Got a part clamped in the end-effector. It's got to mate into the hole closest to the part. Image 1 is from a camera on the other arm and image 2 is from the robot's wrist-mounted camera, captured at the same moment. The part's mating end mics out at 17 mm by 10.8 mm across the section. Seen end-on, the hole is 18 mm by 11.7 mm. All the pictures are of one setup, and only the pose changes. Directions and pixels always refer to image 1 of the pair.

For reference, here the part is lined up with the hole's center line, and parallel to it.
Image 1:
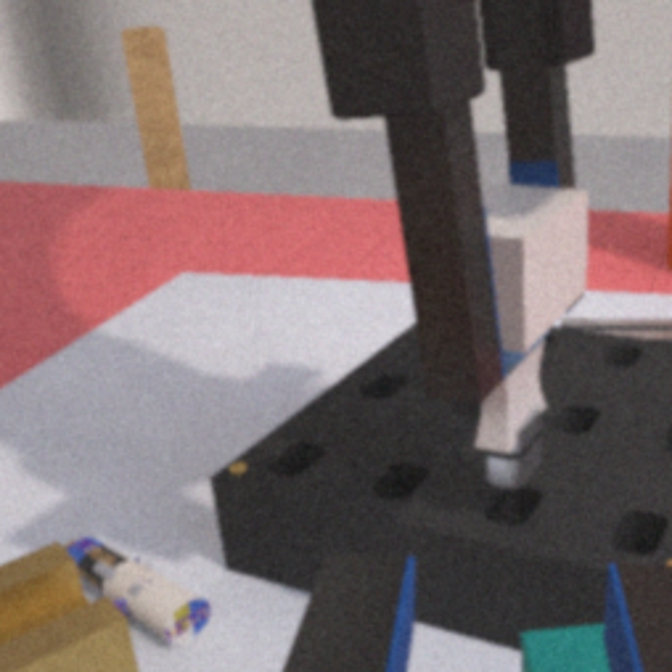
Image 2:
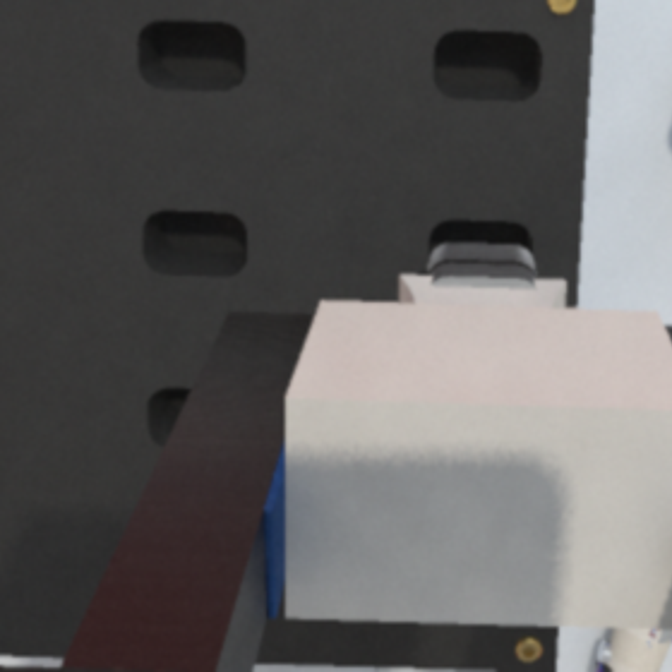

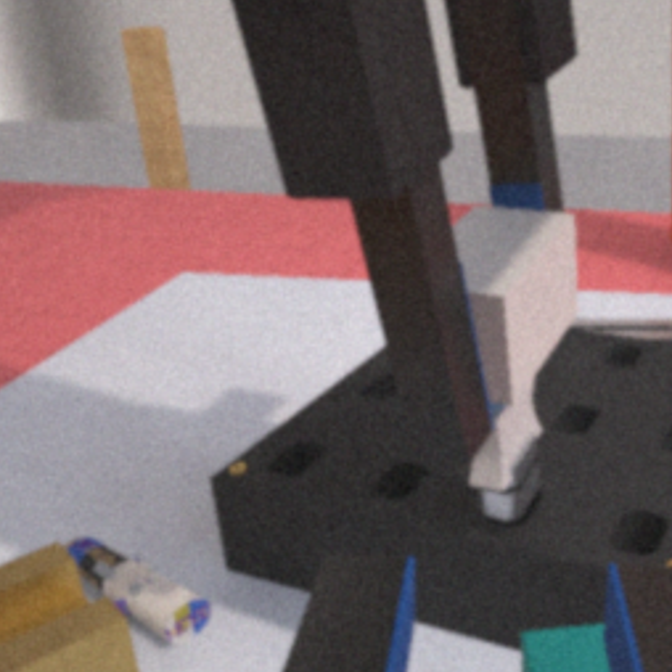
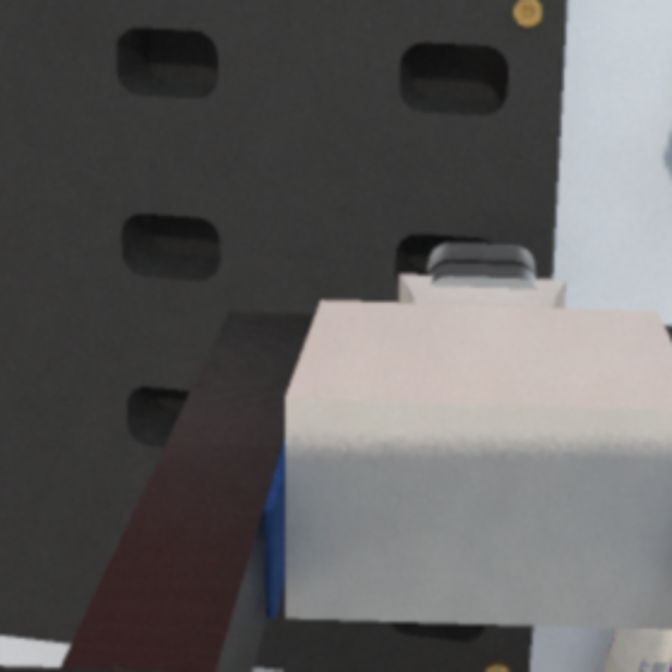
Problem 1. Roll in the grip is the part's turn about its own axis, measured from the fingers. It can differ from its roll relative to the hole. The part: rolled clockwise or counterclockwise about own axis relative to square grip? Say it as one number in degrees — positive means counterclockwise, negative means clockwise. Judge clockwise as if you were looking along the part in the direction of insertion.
0
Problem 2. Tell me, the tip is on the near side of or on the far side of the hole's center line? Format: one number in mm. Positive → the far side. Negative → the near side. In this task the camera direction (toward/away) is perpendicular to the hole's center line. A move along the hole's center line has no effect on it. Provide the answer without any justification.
-6.7
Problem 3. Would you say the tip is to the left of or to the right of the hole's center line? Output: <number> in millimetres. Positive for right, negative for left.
-0.8
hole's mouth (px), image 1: [513, 504]
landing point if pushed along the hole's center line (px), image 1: [511, 519]
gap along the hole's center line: 6.5 mm

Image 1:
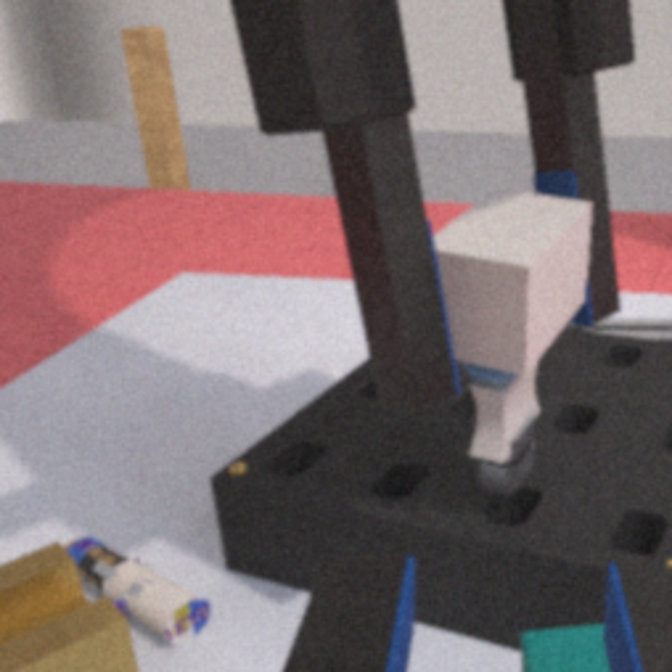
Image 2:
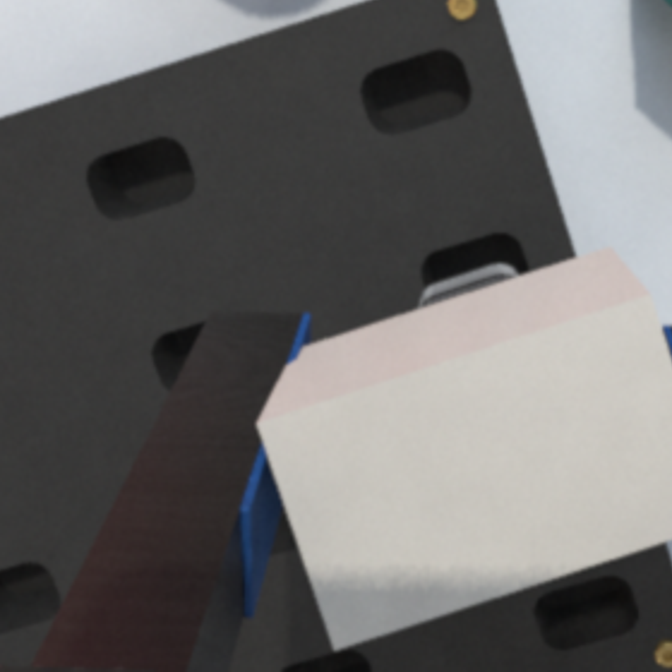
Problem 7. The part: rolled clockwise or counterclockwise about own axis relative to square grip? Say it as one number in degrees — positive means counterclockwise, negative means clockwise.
+20
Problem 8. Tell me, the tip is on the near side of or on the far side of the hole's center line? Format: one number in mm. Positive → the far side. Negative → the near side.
+1.9
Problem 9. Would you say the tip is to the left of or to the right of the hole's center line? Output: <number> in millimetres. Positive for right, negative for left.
-2.0
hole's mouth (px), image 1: [513, 504]
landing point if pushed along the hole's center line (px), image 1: [505, 500]
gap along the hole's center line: 8.0 mm

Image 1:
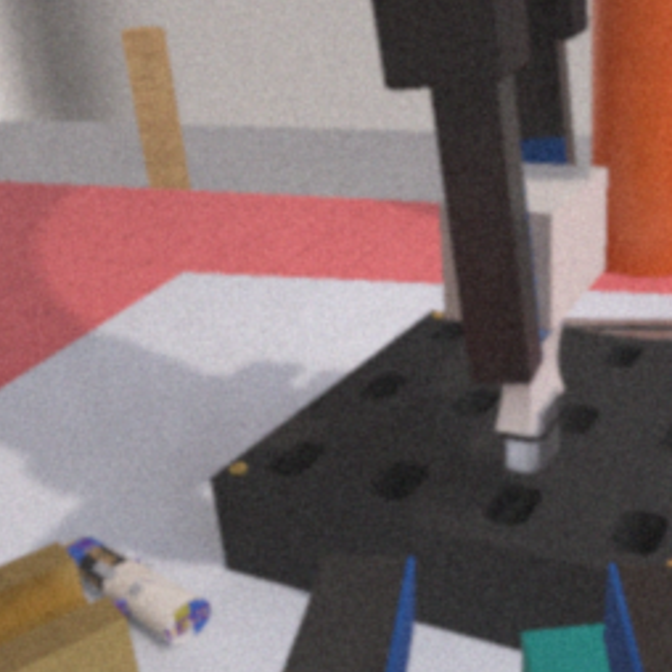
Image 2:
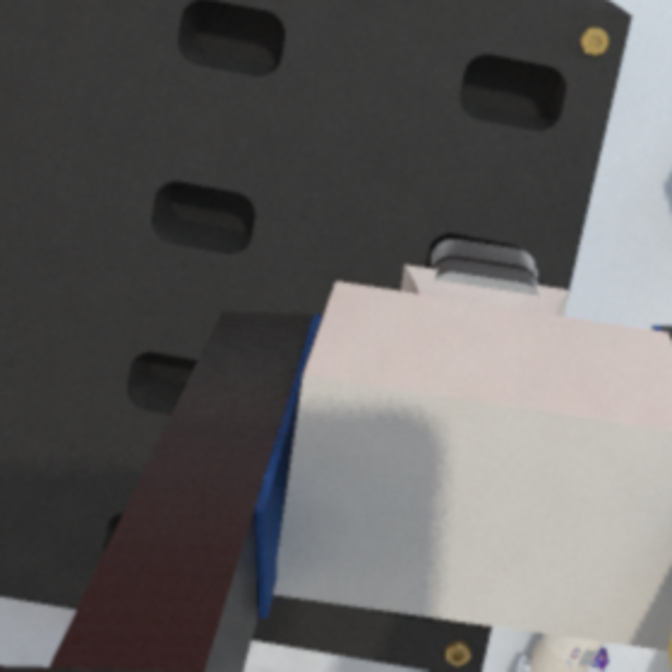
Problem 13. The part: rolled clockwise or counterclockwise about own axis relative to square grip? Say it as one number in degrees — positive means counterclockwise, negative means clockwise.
-7
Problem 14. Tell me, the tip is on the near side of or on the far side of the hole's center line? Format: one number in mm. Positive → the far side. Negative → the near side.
-1.7
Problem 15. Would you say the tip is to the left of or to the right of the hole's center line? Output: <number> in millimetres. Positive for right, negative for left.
+4.7
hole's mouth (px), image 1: [513, 504]
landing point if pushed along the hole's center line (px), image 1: [532, 508]
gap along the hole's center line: 15.5 mm
